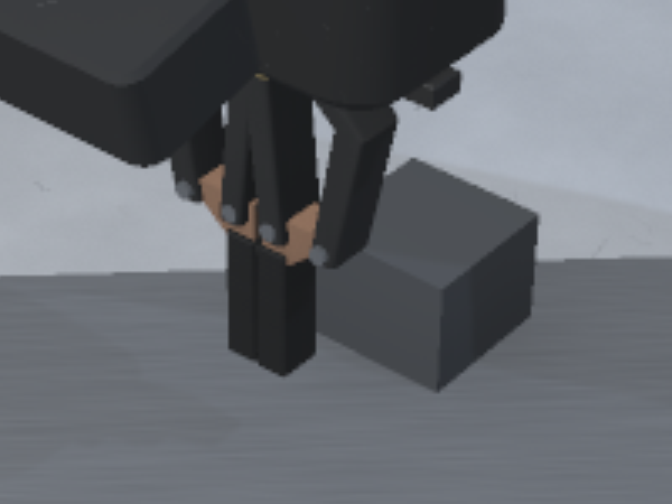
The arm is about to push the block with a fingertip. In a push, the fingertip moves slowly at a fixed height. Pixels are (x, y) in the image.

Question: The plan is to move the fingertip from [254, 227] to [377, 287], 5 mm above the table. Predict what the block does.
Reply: It slides along with almost no turn.
